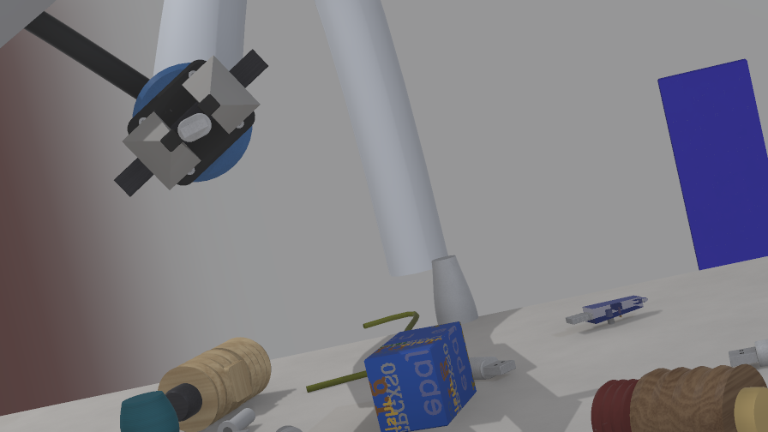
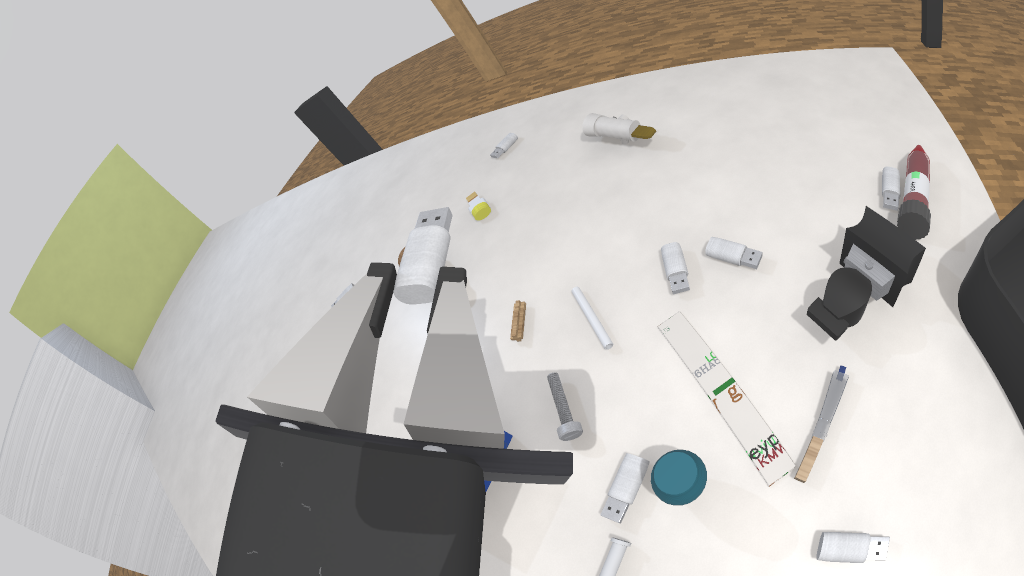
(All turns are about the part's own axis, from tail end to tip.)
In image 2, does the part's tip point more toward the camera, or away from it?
away
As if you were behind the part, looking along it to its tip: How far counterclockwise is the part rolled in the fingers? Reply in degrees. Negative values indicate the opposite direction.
16.1
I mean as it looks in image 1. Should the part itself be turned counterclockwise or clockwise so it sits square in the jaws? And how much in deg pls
counterclockwise, 16.1°
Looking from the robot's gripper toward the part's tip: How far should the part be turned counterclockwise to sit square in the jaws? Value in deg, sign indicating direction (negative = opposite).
-16.1
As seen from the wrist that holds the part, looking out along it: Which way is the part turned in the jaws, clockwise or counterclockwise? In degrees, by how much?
counterclockwise, 16.1°
